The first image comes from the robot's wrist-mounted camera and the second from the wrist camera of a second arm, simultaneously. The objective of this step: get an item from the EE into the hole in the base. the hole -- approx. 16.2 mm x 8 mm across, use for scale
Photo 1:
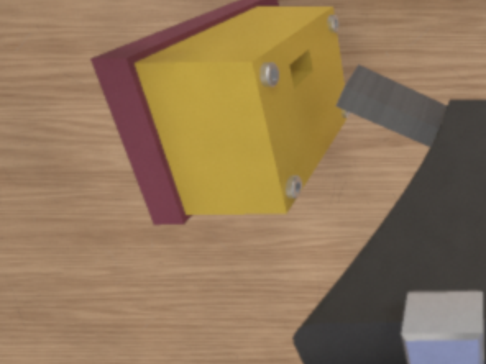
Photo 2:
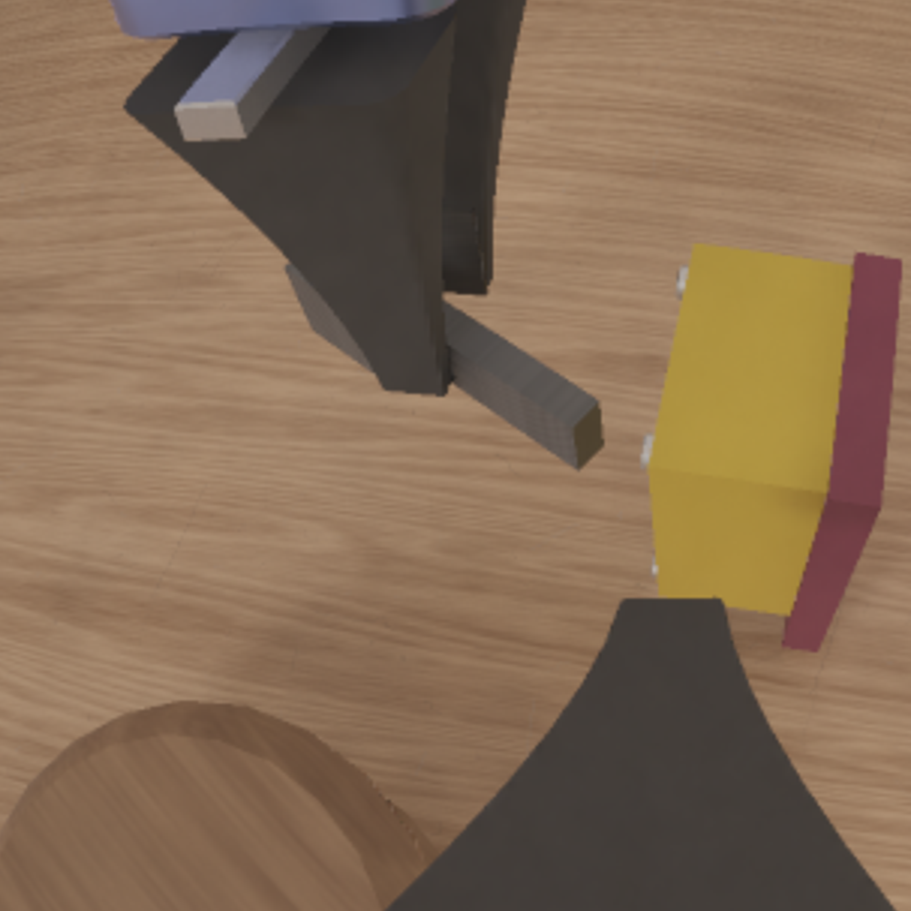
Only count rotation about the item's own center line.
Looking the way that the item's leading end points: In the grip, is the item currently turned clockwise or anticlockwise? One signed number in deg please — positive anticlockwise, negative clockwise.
-6.1
